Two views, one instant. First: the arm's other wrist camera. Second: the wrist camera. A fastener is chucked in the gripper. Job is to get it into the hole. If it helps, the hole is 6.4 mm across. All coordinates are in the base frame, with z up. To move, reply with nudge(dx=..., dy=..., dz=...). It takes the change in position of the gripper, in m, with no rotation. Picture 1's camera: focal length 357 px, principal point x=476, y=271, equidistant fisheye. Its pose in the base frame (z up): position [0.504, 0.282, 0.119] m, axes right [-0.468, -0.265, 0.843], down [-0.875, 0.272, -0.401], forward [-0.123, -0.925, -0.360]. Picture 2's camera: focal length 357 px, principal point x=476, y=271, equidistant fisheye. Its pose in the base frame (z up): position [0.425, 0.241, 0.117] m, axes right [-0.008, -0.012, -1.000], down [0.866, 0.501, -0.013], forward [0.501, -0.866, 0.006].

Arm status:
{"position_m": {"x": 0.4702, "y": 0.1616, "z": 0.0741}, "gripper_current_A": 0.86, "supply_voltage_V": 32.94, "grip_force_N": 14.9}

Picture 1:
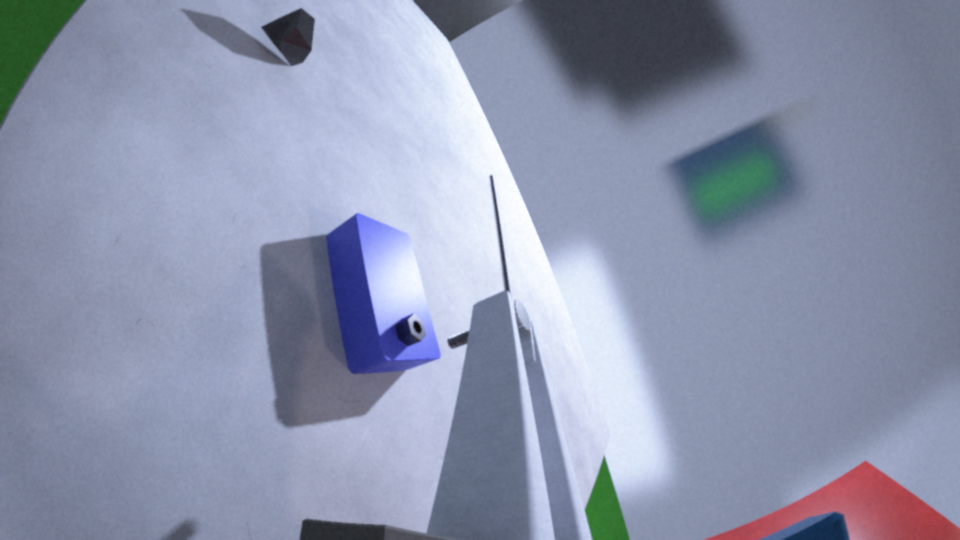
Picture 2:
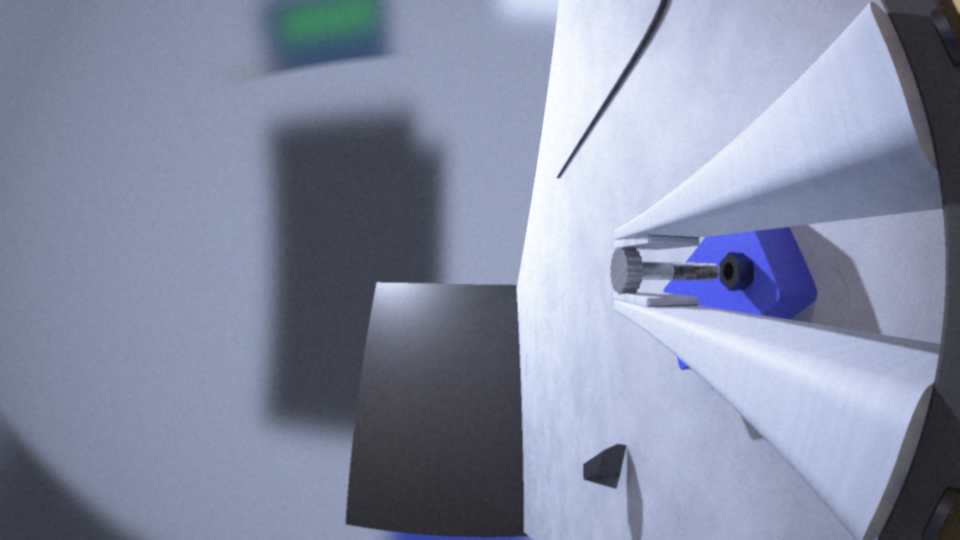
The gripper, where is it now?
{"x": 0.4702, "y": 0.1616, "z": 0.0741}
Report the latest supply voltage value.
32.94 V
